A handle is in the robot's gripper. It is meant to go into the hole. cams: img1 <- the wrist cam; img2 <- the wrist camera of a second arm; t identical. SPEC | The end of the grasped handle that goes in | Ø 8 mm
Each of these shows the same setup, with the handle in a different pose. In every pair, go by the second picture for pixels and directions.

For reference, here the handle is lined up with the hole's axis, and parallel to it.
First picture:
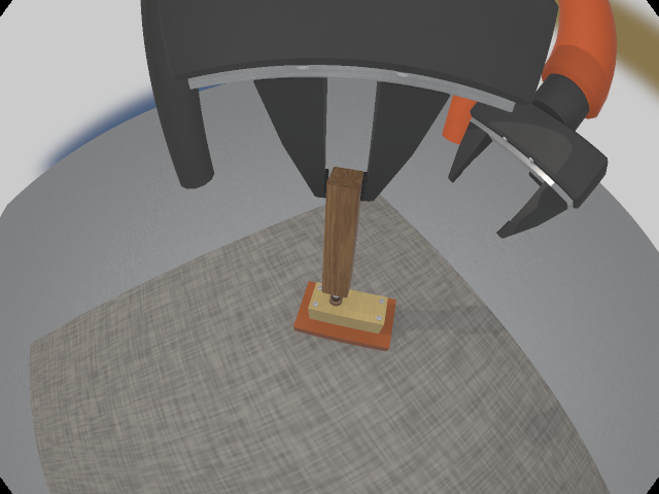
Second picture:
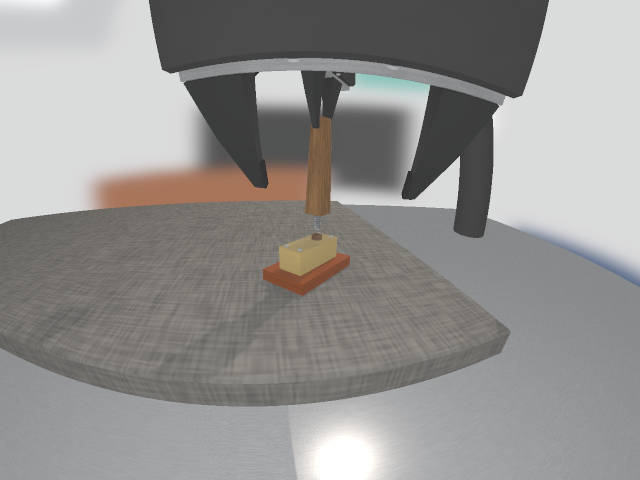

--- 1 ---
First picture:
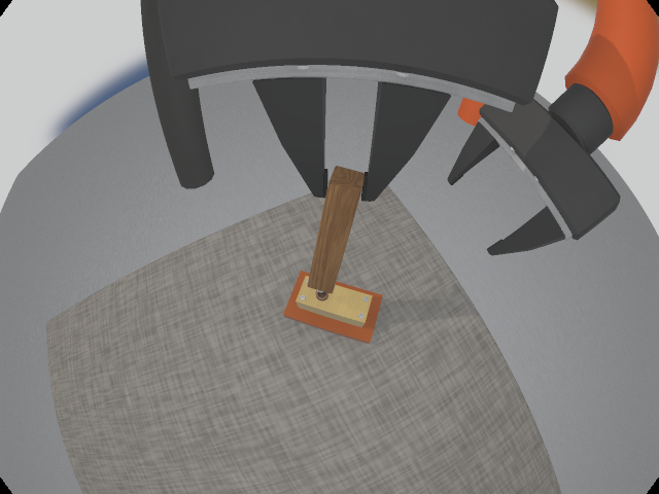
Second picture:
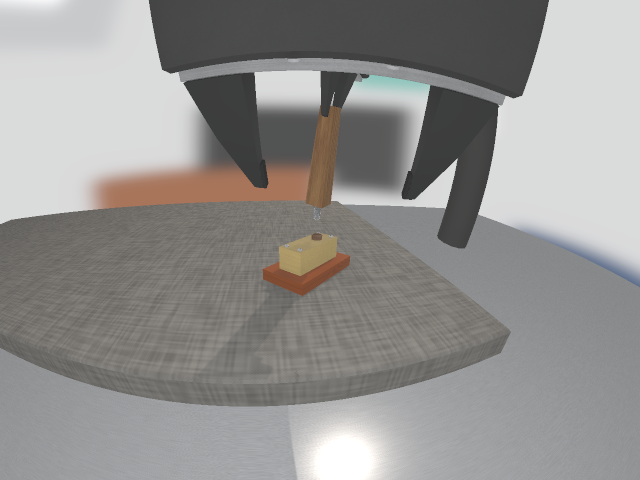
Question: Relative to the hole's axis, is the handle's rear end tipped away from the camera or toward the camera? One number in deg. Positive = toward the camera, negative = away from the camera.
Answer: 10
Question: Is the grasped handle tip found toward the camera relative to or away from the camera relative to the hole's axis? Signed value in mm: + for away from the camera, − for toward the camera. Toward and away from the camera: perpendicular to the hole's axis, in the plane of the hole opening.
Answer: 1
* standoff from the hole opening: 19 mm

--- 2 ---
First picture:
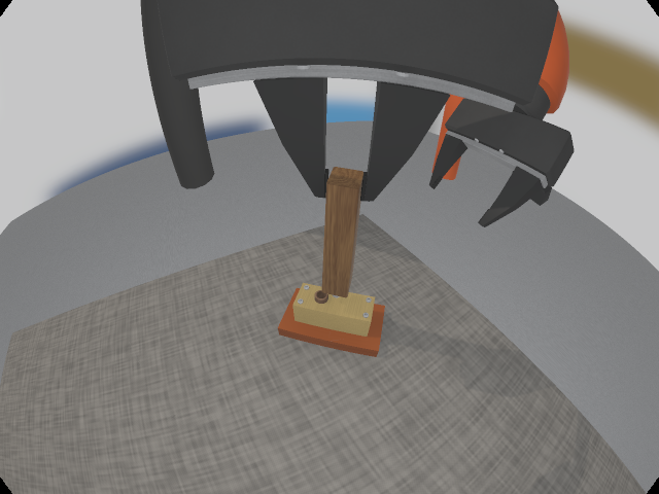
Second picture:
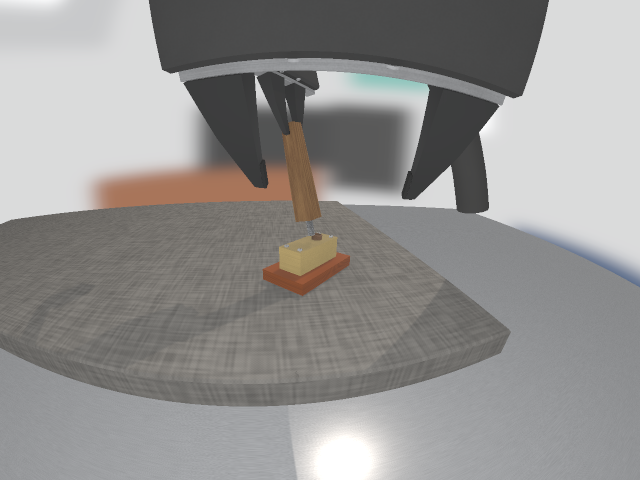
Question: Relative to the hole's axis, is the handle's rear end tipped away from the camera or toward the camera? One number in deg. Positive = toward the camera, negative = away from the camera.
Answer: -5
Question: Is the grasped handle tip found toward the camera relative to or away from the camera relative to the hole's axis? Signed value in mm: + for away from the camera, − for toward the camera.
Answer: -12
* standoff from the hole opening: 3 mm
